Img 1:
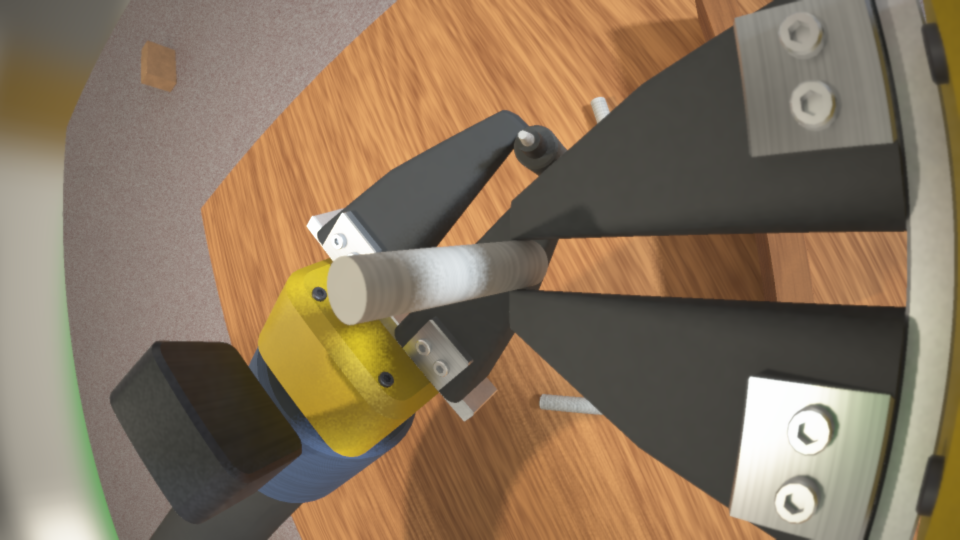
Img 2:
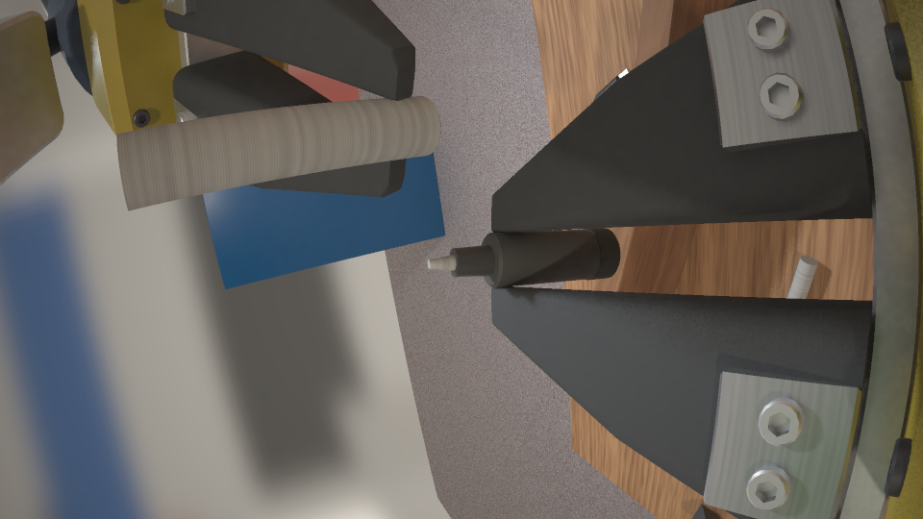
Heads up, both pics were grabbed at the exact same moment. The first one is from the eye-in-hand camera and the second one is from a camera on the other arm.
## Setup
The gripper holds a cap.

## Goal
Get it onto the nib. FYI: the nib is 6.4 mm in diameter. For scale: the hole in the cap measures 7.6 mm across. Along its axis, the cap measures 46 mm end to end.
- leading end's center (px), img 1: [528, 262]
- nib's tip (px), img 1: [522, 134]
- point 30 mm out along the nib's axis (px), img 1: [477, 95]
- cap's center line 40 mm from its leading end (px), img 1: [379, 285]
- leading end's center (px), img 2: [424, 125]
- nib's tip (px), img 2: [428, 264]
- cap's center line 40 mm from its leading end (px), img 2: [166, 163]
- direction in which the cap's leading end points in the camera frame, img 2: [0.78, -0.24, 0.58]
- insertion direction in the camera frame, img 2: [0.94, -0.06, 0.32]
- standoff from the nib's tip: 4 mm
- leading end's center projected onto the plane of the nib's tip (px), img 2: [449, 126]
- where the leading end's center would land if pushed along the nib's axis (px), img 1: [533, 262]
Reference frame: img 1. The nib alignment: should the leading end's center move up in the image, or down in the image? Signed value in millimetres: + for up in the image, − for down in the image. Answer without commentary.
29
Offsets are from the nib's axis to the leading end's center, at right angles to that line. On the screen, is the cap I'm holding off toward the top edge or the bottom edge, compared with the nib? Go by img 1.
bottom
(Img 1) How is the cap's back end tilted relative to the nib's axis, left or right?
left
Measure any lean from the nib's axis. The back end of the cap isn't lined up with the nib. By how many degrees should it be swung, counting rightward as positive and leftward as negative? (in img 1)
+20°
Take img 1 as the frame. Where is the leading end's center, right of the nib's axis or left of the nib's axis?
right
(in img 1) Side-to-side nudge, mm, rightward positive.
-2 mm
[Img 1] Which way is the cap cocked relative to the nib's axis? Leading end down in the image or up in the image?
up
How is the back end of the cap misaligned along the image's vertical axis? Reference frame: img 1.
Tilted down
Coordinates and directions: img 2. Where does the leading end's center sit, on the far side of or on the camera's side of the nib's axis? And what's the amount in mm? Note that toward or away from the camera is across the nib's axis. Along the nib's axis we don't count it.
camera's side, 15 mm
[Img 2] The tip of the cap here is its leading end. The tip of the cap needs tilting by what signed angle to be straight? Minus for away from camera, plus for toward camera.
+19°
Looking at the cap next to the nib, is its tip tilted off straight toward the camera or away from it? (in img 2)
Its tip is tilted off away from the camera.
